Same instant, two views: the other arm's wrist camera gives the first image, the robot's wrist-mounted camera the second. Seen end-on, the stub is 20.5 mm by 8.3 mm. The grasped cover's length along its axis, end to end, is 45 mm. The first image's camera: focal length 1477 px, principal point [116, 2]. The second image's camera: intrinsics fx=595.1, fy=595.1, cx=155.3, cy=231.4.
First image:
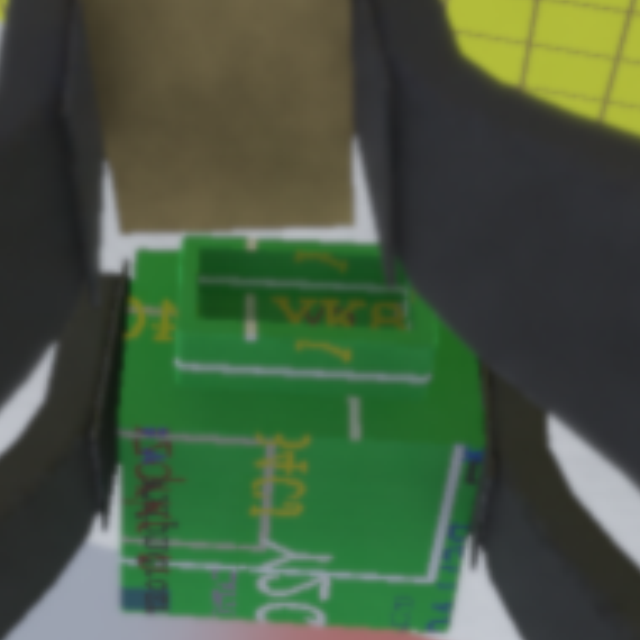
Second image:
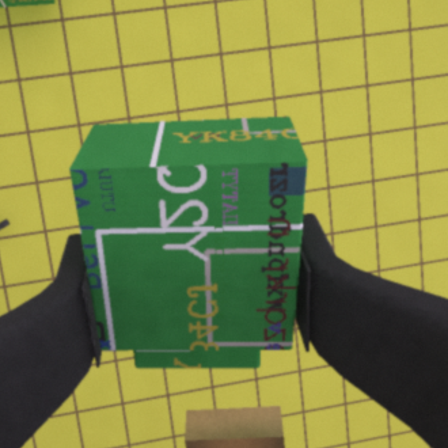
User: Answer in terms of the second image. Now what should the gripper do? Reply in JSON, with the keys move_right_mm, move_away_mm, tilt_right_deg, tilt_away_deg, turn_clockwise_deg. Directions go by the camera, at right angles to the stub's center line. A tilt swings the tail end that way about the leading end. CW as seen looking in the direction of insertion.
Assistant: {"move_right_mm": 4.9, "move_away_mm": -4.9, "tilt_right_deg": -6, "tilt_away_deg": -2, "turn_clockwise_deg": 1}
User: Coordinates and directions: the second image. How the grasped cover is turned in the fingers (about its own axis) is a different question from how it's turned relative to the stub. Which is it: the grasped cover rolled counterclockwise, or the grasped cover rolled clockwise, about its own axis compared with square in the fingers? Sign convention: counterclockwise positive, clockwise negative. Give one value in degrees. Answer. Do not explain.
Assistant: -3.7
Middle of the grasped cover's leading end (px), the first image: [304, 287]
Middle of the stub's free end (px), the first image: [236, 196]
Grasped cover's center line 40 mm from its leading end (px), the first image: [284, 505]
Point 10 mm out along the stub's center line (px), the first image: [243, 272]
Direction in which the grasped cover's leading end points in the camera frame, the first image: [-0.03, -0.76, -0.65]
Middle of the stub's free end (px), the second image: [233, 422]
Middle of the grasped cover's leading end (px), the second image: [197, 349]
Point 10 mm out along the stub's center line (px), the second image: [228, 388]
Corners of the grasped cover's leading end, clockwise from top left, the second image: [140, 330], [256, 329], [260, 369], [134, 369]
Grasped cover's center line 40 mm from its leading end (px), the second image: [189, 167]
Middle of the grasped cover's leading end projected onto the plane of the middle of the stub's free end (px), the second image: [207, 408]
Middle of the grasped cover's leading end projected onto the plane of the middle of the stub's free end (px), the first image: [297, 160]
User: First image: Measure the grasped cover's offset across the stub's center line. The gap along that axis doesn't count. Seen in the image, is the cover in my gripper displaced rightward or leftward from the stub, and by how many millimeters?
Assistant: Rightward, 5.7 mm
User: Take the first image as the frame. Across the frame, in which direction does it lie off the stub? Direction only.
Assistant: right
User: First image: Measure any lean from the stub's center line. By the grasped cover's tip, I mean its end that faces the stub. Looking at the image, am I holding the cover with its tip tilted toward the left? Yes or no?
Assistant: No
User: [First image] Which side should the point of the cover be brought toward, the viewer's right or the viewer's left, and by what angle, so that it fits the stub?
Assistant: The viewer's left, 5.3°
